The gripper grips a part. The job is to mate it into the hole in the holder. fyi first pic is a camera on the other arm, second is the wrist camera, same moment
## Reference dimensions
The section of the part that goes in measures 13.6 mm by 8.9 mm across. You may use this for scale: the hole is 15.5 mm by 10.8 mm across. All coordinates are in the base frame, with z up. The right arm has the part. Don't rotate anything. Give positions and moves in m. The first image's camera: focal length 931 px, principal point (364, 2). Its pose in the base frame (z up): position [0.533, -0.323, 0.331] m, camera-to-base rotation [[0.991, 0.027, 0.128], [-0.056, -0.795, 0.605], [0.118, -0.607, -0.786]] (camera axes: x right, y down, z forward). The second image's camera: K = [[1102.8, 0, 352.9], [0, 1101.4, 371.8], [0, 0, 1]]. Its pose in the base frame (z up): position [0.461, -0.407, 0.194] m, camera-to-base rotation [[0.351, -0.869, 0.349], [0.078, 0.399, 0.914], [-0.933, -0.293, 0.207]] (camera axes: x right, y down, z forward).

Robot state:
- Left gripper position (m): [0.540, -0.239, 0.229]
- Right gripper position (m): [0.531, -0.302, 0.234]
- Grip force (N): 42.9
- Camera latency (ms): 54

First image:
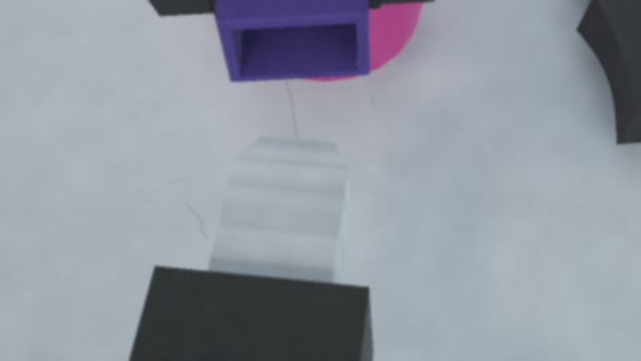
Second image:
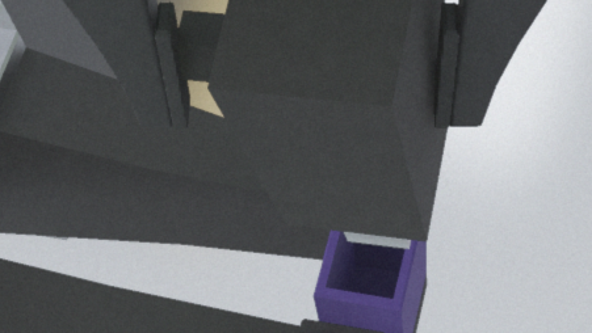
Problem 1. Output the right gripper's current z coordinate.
0.234 m
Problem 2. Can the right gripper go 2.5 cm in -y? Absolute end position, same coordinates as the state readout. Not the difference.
[0.531, -0.327, 0.234]
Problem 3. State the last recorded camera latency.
54 ms
